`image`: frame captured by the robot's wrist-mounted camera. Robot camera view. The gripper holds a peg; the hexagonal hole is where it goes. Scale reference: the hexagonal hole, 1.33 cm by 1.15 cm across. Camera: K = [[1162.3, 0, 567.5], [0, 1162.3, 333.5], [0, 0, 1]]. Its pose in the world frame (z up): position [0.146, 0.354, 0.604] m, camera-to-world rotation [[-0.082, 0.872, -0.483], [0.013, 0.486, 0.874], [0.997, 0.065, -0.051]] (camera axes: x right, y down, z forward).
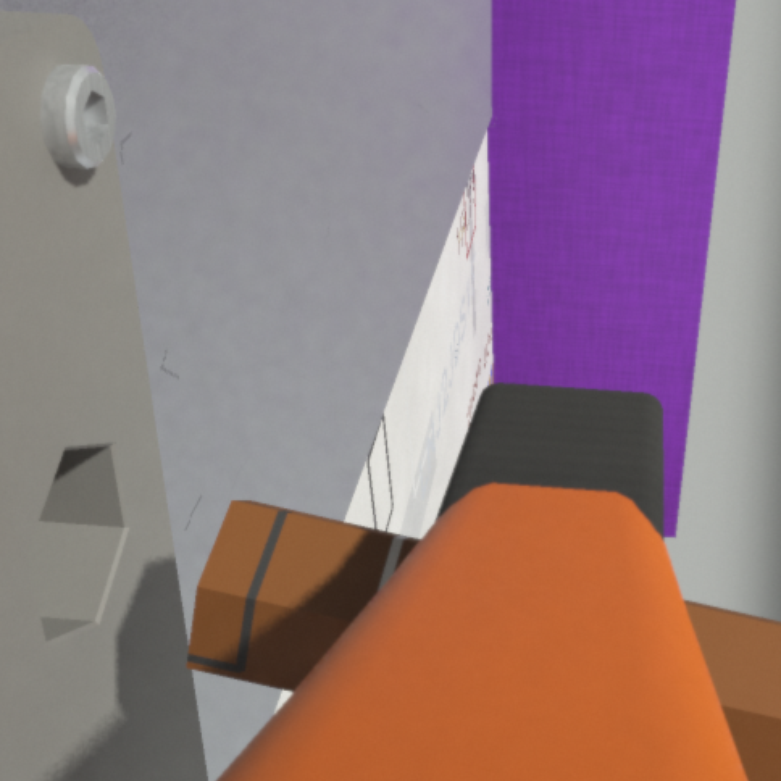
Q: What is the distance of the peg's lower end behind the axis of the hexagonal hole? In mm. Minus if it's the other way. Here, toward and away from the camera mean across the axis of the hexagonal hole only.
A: 2
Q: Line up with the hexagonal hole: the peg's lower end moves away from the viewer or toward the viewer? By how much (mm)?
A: 2 mm toward
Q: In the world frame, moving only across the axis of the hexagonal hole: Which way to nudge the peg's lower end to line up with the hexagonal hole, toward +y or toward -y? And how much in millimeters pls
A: 2 mm -y
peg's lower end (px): x=220, y=580
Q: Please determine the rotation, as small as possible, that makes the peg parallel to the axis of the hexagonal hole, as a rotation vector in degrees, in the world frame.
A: [9, -6, 0]
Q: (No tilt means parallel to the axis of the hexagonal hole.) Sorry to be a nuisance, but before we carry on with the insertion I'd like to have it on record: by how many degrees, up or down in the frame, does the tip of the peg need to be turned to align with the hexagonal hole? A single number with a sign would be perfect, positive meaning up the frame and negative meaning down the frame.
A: -8°
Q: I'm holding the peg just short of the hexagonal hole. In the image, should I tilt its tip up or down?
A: Down
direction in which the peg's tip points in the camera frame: [-0.97, -0.23, -0.03]
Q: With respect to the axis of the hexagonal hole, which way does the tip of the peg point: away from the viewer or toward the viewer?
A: toward
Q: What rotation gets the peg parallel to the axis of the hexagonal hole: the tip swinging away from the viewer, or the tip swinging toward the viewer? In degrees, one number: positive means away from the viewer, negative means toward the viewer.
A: 7
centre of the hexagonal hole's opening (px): x=82, y=539
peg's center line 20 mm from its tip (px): x=525, y=649
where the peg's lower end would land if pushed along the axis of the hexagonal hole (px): x=89, y=570
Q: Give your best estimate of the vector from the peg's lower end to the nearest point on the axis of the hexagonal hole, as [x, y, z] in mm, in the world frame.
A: [-1.3, -2.2, 0.0]
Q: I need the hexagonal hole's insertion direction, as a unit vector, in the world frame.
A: [0.00, 0.00, -1.00]
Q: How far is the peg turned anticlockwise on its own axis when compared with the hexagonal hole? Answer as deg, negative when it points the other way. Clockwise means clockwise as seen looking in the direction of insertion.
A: -6
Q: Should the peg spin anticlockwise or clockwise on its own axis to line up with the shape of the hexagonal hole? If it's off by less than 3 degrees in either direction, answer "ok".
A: anticlockwise
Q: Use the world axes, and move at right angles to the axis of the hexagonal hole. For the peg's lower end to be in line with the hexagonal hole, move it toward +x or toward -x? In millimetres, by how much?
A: 1 mm -x
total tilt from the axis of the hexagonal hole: 11 degrees
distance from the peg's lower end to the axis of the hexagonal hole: 3 mm
